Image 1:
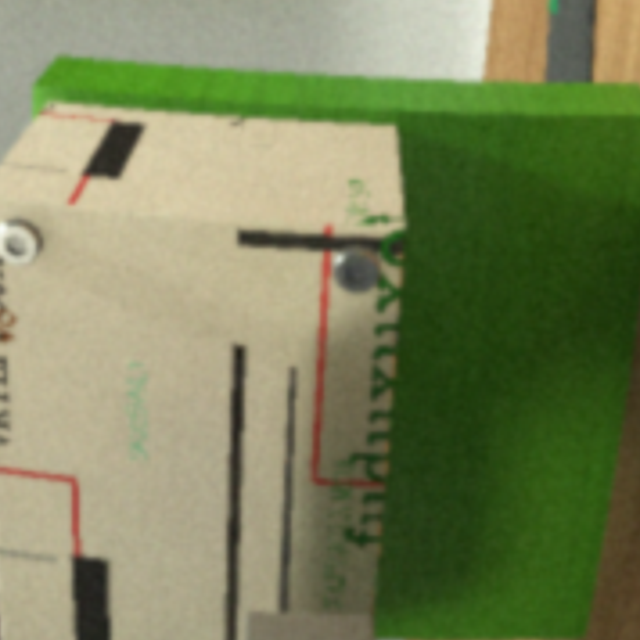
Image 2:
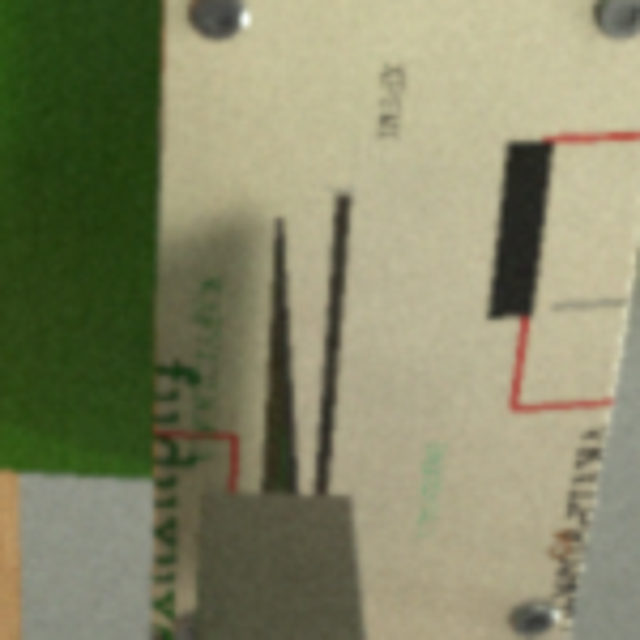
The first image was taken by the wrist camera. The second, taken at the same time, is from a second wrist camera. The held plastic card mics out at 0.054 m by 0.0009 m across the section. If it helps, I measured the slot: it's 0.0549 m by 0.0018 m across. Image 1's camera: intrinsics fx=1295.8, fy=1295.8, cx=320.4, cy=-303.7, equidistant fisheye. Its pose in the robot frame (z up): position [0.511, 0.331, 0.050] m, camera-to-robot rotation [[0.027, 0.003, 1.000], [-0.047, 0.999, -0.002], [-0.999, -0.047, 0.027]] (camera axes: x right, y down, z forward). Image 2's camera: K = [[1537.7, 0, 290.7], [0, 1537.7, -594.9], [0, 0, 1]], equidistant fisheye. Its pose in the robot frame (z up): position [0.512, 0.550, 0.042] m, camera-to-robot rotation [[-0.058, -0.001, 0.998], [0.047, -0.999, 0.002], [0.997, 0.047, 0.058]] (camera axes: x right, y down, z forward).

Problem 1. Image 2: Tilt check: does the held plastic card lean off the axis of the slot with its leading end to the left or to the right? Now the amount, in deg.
right, 2 degrees
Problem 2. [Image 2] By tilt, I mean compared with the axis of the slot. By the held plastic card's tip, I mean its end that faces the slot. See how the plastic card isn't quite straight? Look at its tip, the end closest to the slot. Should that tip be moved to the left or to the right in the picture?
Left
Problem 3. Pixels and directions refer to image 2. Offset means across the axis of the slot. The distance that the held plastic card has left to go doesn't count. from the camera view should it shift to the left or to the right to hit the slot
to the right
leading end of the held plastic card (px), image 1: [285, 532]
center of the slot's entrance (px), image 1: [234, 514]
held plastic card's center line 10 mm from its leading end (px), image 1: [283, 578]
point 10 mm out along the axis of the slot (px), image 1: [227, 557]
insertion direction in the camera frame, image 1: [0.03, 0.00, 1.00]
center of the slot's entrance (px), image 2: [328, 393]
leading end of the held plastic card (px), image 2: [268, 416]
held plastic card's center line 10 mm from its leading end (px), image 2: [270, 468]
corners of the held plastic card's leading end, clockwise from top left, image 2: [274, 227], [283, 227], [263, 576], [256, 575]
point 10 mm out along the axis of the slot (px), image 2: [336, 445]
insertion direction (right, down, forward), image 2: [-0.06, 0.00, 1.00]
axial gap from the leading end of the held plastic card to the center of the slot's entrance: 4 mm
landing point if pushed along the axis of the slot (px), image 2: [267, 396]
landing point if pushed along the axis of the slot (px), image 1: [286, 516]
